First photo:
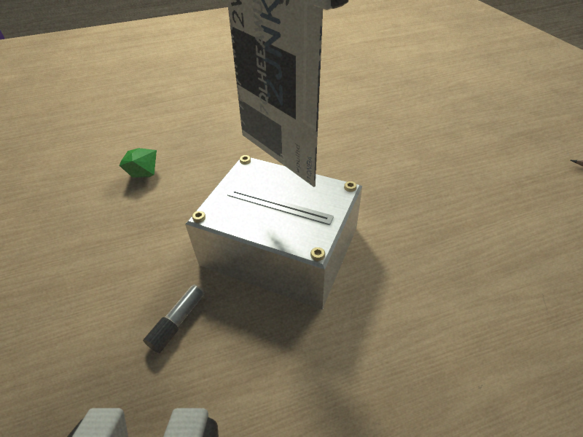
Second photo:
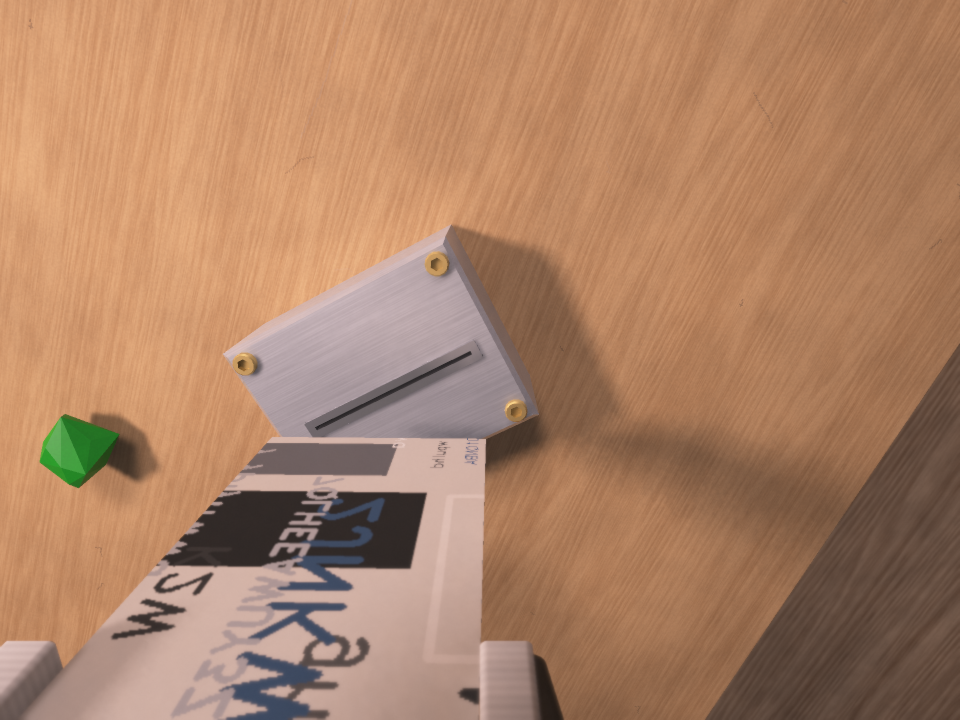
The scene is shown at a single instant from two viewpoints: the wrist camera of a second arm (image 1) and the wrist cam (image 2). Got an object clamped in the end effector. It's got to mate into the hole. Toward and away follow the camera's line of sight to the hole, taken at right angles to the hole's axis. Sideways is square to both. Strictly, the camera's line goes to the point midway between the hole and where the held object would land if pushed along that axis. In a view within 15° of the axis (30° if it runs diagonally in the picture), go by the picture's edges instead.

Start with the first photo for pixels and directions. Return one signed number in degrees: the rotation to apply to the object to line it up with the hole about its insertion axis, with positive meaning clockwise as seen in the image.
-27
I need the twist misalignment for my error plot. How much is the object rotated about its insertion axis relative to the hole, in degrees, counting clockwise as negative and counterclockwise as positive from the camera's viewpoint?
-27°
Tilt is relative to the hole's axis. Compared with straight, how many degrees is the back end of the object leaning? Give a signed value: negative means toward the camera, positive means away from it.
+2°
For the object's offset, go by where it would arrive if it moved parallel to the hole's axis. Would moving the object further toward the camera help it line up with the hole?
No
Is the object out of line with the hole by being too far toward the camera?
Yes
